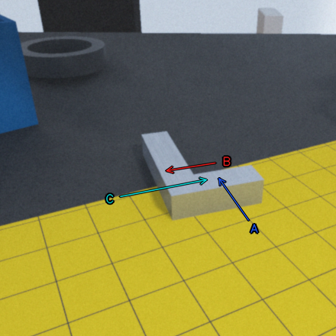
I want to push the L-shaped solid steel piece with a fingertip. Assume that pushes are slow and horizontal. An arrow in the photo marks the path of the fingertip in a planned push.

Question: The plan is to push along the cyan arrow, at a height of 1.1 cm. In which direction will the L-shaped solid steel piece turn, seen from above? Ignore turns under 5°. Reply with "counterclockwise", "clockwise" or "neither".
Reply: counterclockwise
